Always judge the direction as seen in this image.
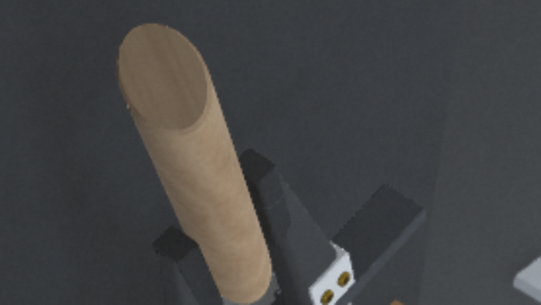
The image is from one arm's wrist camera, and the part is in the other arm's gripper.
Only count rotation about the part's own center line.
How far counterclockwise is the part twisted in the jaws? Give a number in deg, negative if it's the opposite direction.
-27
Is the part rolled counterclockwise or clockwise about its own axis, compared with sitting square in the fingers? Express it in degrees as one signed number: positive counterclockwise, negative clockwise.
-27
